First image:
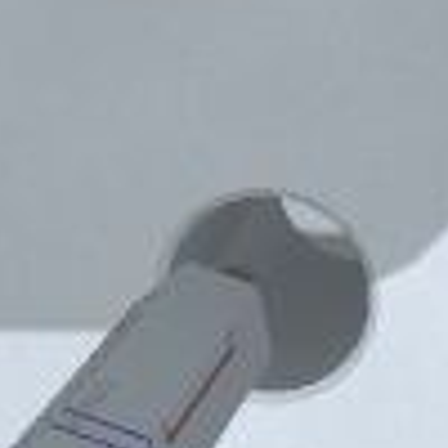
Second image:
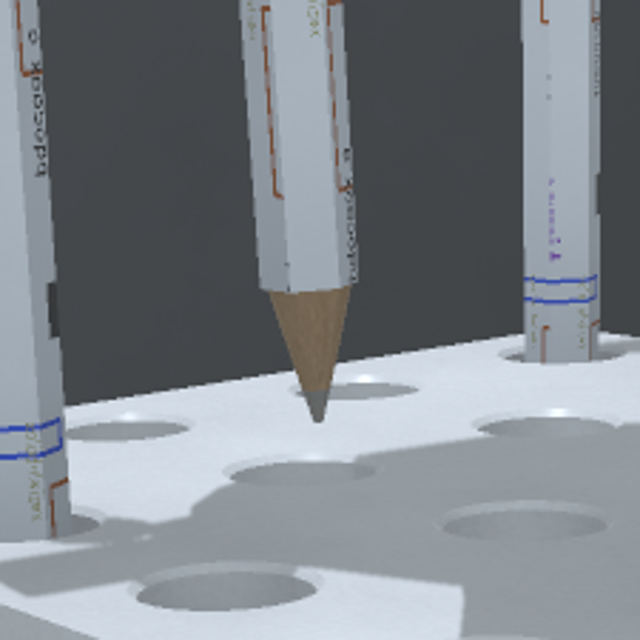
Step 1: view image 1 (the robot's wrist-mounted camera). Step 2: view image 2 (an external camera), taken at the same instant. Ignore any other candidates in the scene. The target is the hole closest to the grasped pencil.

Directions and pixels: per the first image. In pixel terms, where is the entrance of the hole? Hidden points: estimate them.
(266, 297)

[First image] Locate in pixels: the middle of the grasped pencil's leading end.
(245, 273)

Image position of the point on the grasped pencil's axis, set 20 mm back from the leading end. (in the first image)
(187, 351)

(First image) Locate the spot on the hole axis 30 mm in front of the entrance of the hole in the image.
(165, 421)

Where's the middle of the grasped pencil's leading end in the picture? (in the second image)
(318, 421)

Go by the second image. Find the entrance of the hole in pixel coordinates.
(303, 468)

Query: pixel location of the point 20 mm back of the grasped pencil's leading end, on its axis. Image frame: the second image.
(306, 237)

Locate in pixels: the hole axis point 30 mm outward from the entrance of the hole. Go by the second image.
(293, 195)

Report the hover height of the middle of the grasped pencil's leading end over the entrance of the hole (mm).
5.8

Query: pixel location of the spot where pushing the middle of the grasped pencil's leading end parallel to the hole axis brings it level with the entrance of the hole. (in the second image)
(320, 474)

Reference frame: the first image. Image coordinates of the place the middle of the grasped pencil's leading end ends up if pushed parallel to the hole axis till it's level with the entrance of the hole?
(263, 253)

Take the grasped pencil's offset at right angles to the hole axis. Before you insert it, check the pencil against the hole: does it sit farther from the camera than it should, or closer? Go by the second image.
Closer

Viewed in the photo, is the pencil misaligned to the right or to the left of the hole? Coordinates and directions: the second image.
Right

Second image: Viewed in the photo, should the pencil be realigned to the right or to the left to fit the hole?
Left

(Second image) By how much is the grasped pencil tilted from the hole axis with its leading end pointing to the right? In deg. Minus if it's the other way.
2

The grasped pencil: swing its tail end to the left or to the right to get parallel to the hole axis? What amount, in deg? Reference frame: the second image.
2° right
